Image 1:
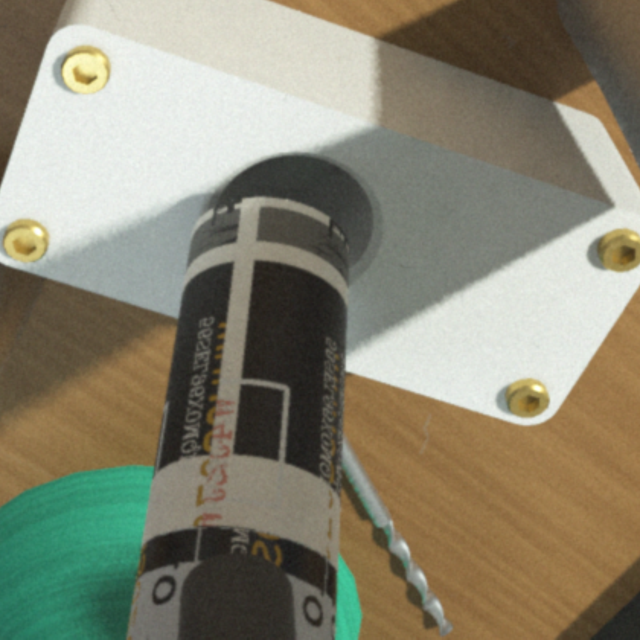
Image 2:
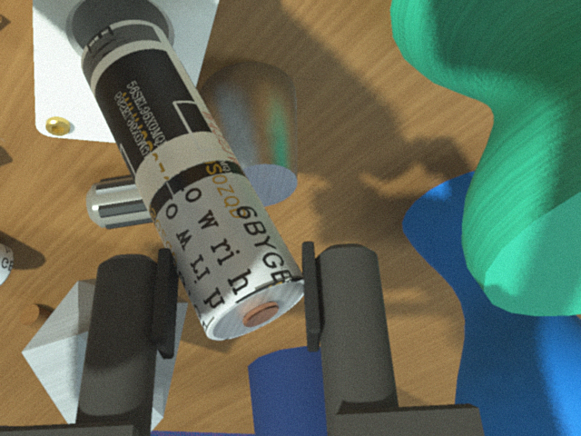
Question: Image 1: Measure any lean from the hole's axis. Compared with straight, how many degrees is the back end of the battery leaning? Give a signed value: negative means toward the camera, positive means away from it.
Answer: +19°
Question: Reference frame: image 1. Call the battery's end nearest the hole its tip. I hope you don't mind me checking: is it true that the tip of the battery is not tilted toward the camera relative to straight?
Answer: No
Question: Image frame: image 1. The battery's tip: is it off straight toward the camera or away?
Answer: Toward, by 19°.
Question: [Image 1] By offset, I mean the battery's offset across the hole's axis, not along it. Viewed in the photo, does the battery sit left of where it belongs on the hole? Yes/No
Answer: Yes
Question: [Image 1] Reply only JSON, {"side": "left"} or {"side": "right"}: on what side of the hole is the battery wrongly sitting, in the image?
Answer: {"side": "left"}
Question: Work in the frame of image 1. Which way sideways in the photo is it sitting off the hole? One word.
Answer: left
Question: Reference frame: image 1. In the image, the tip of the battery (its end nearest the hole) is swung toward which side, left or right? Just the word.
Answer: right
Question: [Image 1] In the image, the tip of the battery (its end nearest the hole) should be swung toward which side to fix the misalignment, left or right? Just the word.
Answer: left
